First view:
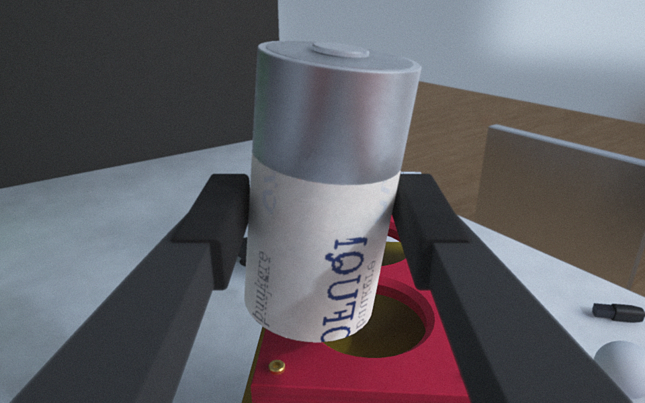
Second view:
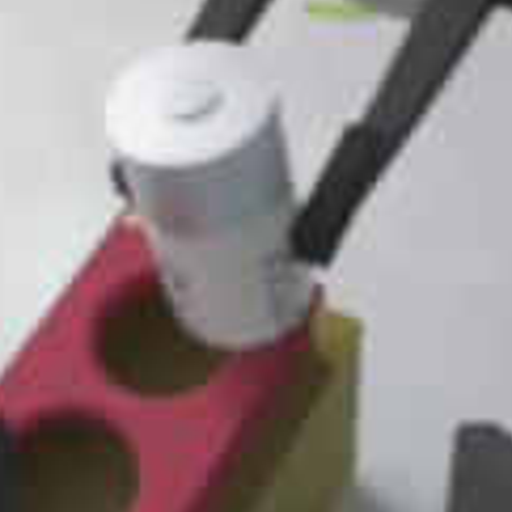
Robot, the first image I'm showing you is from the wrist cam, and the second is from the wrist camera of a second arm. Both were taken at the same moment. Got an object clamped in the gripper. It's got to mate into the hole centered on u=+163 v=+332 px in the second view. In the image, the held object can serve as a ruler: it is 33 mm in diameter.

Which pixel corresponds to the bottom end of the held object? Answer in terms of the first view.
(308, 298)

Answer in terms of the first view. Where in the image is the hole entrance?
(367, 311)

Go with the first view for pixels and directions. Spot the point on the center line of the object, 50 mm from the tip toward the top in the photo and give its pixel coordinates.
(333, 107)

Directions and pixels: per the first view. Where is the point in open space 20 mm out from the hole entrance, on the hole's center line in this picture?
(370, 251)

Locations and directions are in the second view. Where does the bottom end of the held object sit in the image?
(243, 288)

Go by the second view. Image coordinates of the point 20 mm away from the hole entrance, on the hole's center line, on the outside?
(151, 289)

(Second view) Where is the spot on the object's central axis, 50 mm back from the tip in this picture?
(200, 139)

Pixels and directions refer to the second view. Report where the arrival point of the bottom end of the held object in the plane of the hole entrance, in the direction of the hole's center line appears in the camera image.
(247, 317)

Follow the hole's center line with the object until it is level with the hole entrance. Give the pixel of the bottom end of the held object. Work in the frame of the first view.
(309, 339)

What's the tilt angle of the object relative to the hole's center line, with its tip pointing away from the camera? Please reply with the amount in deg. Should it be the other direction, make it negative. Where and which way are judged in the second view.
-5

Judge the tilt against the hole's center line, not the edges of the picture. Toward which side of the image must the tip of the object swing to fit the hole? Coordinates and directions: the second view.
Left

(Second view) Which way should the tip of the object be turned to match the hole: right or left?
Left

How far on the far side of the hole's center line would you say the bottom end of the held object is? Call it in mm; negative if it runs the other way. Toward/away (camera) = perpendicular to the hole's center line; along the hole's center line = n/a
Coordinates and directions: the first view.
-12.9

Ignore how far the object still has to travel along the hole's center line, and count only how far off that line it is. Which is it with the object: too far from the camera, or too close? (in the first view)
Too close to the camera, 12.9 mm.
